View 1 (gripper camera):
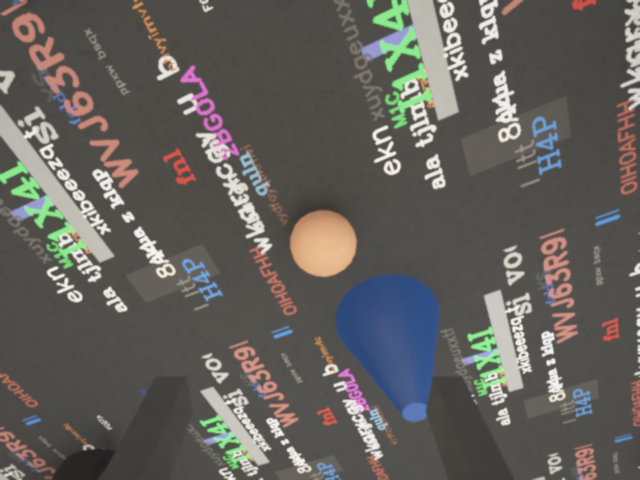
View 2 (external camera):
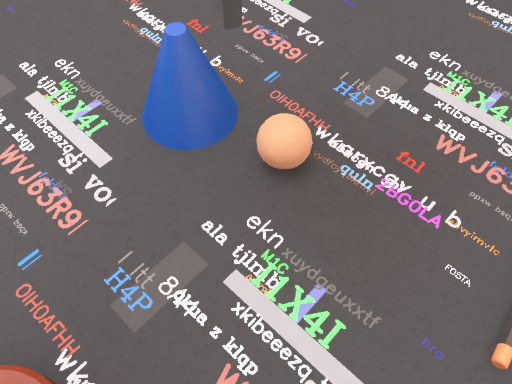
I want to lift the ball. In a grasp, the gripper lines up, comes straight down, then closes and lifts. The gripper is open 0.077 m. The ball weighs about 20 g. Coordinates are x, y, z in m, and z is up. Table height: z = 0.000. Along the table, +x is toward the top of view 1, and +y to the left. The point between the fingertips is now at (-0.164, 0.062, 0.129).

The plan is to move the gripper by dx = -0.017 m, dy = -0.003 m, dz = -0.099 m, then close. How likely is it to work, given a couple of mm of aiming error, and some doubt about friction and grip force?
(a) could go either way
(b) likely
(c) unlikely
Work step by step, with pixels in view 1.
Open fingertips: (252, 278) and (380, 279)
Their height above the table: 0.029 m
Way in: clear.
The fingers overlap it by 0.007 m from their tips.
They meet a corner or a slope.
That's too steep for friction to hold.
Answer: c
